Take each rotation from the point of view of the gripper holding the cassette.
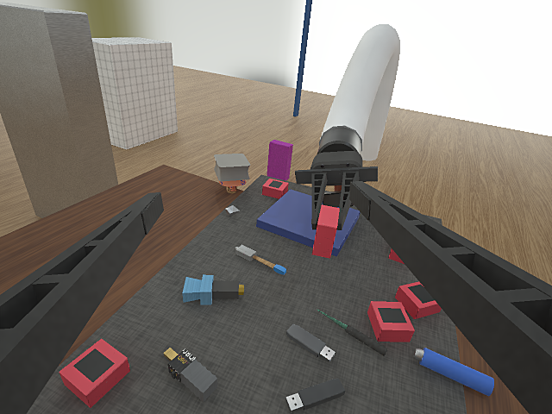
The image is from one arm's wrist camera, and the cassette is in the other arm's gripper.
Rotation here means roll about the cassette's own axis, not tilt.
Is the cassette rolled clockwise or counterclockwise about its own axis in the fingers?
Counterclockwise
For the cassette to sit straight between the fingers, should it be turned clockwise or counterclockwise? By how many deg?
Clockwise, 14°
